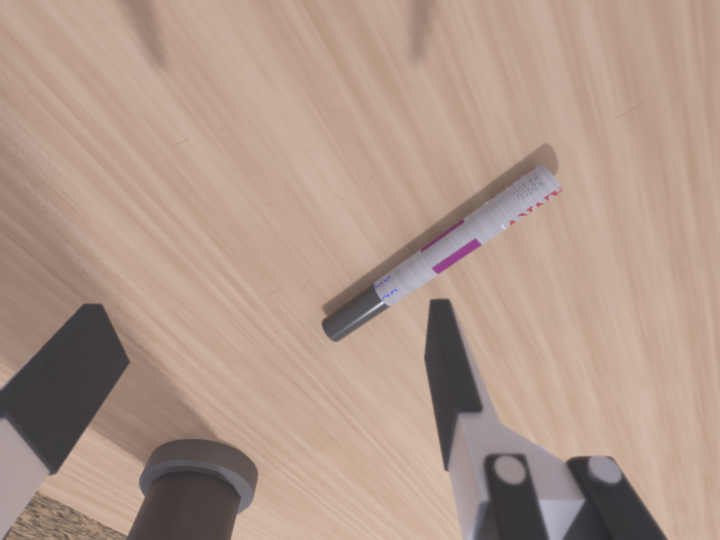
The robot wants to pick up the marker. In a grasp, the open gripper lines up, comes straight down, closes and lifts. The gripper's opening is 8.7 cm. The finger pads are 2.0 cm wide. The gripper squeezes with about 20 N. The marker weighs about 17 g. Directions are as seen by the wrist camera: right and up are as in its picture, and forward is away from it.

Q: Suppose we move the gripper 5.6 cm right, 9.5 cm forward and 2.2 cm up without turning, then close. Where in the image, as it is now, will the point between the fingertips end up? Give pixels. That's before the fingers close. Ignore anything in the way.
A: [418, 261]

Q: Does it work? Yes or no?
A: Yes
